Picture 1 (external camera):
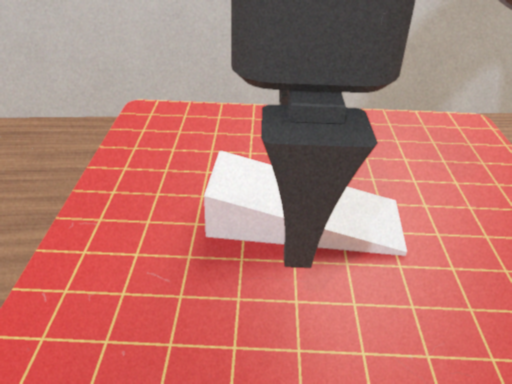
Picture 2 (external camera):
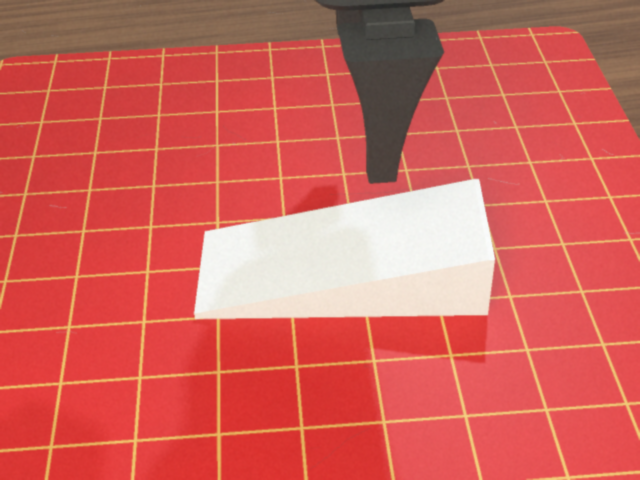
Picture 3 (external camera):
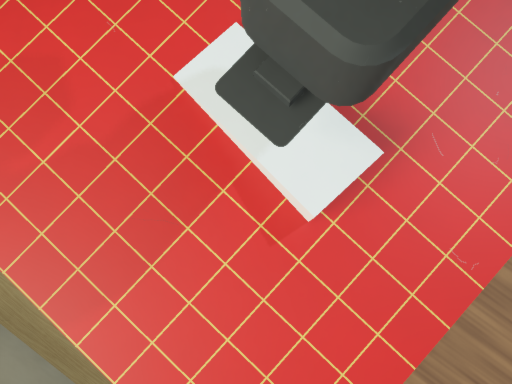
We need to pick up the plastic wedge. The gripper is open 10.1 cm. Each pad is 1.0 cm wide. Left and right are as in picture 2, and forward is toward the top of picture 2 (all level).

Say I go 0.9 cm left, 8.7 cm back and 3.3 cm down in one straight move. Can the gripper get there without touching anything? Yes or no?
Yes
